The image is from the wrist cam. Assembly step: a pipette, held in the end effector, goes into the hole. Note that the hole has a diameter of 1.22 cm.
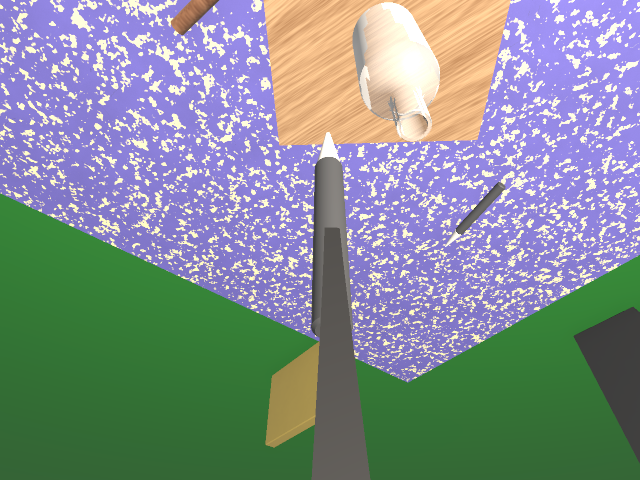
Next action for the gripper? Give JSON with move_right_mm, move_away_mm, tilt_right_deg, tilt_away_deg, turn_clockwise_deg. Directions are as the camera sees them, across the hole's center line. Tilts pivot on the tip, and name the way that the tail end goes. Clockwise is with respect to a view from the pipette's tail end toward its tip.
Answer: {"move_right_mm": 38.2, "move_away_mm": 9.5, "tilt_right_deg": 0, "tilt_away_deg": 0, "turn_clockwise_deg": 0}
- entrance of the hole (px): [414, 126]
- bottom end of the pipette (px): [327, 134]
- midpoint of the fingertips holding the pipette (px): [331, 253]
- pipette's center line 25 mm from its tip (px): [328, 164]
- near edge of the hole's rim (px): [413, 114]
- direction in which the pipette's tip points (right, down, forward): [0.00, -0.67, 0.74]
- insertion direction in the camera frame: [0.00, -0.67, 0.74]
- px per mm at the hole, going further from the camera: 2.0
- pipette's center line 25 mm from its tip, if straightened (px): [328, 164]
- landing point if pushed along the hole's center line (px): [327, 126]
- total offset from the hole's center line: 39.4 mm
